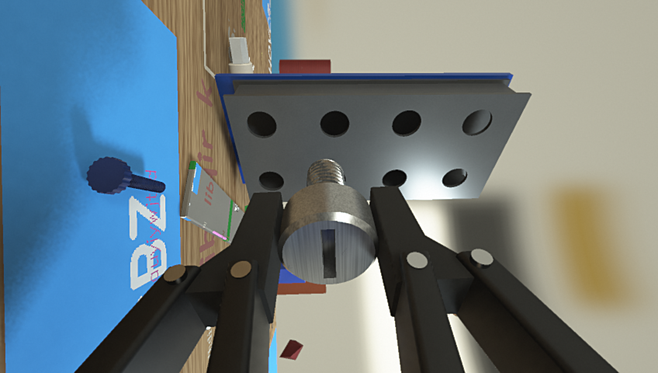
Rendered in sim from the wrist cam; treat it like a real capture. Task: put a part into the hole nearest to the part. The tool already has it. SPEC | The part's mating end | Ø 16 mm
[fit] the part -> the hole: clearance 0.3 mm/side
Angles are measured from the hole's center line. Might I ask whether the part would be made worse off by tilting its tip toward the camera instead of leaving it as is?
No
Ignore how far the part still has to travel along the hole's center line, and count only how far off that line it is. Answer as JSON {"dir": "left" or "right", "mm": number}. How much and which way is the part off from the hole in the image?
{"dir": "left", "mm": 6.5}
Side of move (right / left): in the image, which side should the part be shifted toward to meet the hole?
Right
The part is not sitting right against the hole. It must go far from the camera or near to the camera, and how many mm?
Far from the camera, by 1.3 mm.
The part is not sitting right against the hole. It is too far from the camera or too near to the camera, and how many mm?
Too near to the camera, by 1.3 mm.
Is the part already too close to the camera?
Yes
